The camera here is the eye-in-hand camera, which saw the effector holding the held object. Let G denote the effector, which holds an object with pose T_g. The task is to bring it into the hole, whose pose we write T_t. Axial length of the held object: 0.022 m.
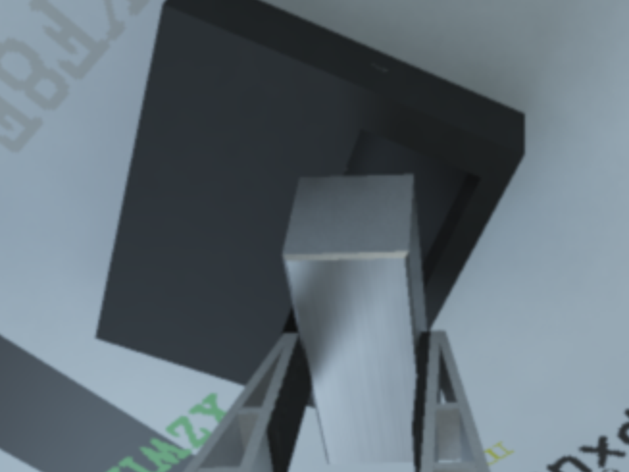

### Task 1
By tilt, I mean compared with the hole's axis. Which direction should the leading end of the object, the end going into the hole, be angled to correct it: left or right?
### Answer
right

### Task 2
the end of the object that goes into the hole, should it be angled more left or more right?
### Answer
right

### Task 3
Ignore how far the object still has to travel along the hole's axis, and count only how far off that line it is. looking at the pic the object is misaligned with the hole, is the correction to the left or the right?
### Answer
to the left

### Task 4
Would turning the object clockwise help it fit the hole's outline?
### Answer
Yes.

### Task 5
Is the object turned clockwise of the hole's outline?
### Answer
No.

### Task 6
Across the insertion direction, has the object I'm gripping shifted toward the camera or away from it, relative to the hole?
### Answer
It has shifted toward the camera.

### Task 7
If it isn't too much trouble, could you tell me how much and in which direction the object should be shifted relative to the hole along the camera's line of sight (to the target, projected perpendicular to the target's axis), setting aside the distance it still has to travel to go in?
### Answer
3.5 mm away from the camera
